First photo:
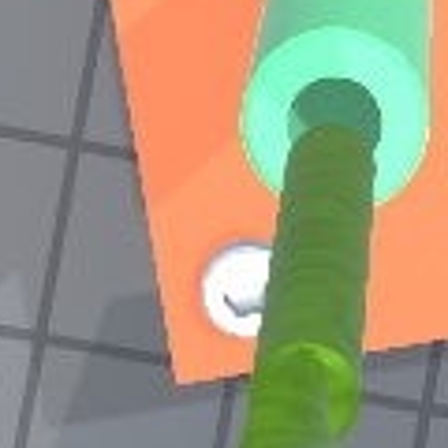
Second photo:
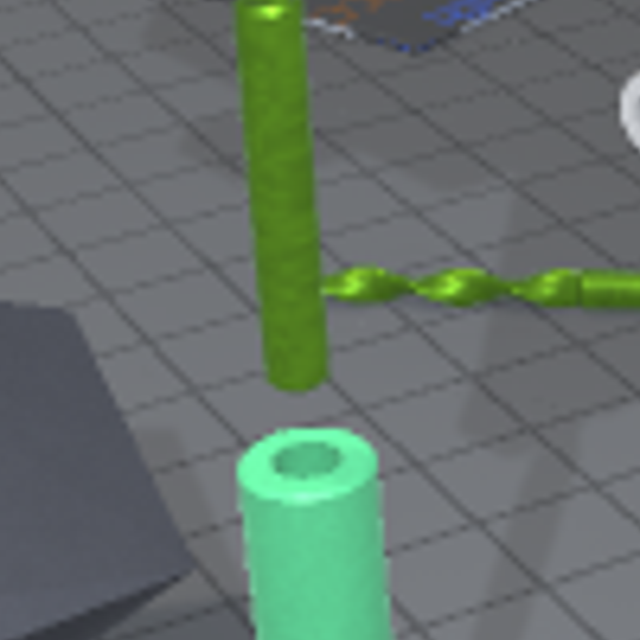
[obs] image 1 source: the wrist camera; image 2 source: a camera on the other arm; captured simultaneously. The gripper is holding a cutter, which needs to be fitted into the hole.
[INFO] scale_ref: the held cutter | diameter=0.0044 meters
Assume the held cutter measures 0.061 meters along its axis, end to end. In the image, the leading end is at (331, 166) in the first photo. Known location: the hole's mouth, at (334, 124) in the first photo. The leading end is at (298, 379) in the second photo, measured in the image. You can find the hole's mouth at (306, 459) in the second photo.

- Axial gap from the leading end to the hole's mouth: 6 mm
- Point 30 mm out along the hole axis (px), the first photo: (306, 367)
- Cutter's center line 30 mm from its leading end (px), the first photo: (299, 433)
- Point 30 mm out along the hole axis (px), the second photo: (271, 46)
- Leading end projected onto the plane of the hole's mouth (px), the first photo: (335, 124)
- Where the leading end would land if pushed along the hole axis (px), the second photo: (306, 460)
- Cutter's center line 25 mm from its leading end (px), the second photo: (269, 29)
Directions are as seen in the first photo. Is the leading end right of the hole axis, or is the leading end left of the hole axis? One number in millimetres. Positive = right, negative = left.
0
